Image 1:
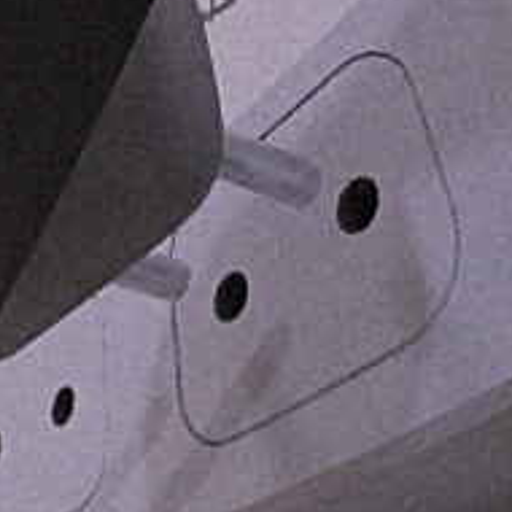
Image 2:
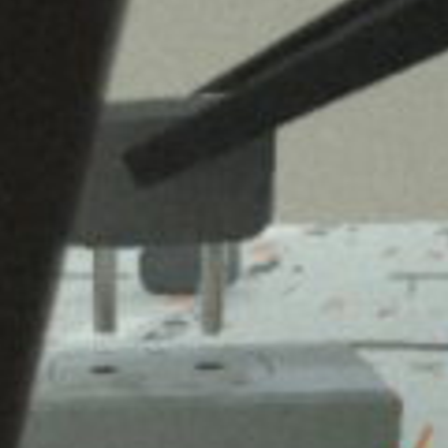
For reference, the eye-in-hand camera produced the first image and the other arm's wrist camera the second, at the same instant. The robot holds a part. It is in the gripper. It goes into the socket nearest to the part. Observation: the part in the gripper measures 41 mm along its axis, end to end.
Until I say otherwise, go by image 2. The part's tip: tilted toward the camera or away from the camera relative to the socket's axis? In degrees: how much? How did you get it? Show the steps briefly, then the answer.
If it were straight, the part would be seen about 80° from end-on
It's seen about 80° from end-on
Its back end leans 80 - 80 = 0°
Final answer: 0°
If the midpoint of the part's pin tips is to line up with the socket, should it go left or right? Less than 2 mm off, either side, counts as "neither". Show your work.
Tip at (158, 331), socket at (157, 368)
Gap along the axis ≈ 6.9 mm
Pushed straight in, it lands at (157, 368)
Its miss has a component of 0.3 px right
Scale that way ≈ 5.58 px/mm
Offset = 0.3 / 5.58 = 0.1 mm
Final answer: neither
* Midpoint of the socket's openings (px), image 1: (291, 254)
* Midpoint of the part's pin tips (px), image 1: (241, 238)
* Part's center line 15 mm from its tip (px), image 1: (115, 195)
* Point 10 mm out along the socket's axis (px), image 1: (216, 229)
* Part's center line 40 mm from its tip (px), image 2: (162, 102)
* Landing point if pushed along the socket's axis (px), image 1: (291, 255)
